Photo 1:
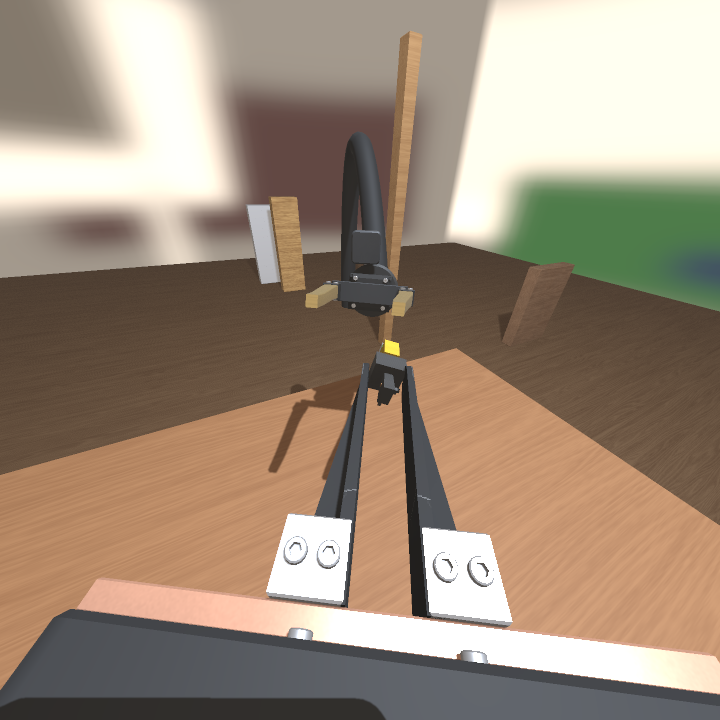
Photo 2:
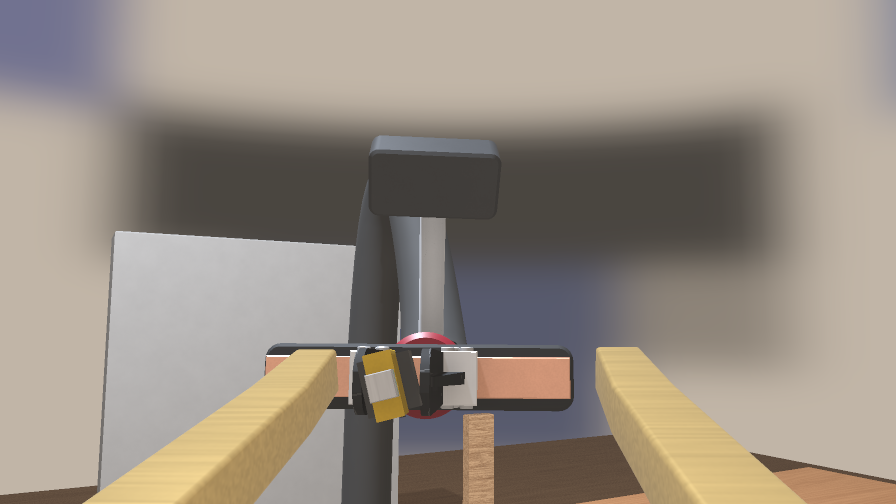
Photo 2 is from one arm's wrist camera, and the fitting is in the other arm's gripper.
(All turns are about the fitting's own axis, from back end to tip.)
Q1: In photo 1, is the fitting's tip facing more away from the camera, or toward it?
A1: Away

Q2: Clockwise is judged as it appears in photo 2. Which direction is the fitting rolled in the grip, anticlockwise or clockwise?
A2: Anticlockwise

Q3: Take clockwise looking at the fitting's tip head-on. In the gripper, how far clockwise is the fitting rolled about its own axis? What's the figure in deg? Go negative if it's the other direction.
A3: -14
